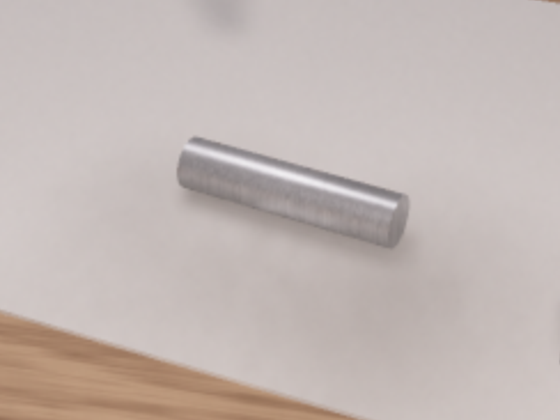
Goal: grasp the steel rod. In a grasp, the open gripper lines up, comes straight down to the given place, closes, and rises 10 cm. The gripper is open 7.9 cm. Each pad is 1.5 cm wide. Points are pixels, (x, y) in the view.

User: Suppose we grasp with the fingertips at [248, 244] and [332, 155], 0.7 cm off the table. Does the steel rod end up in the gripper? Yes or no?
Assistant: Yes
